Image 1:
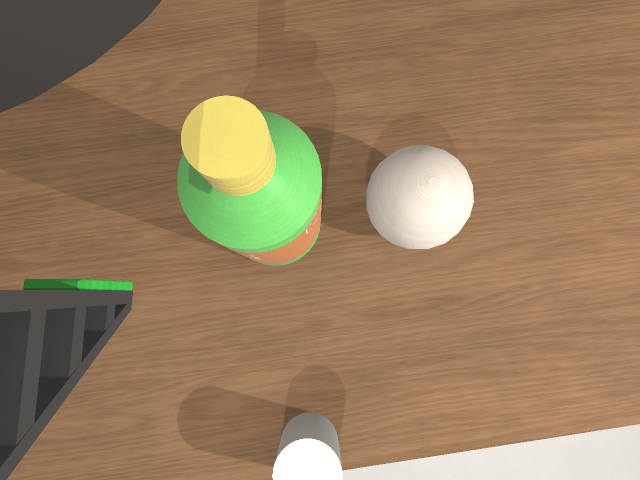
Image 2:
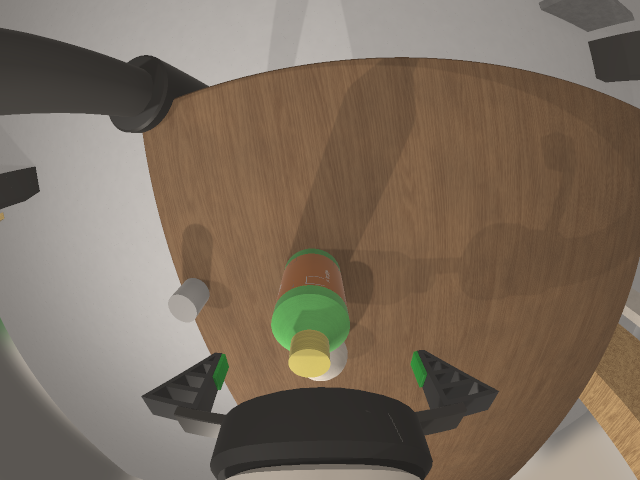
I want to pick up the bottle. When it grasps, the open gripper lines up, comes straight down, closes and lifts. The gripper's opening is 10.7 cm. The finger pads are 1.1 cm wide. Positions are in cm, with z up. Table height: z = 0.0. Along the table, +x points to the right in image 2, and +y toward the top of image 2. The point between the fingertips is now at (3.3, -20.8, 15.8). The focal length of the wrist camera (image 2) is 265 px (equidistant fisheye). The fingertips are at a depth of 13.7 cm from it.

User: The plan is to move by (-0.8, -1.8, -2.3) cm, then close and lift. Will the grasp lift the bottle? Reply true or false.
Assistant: true
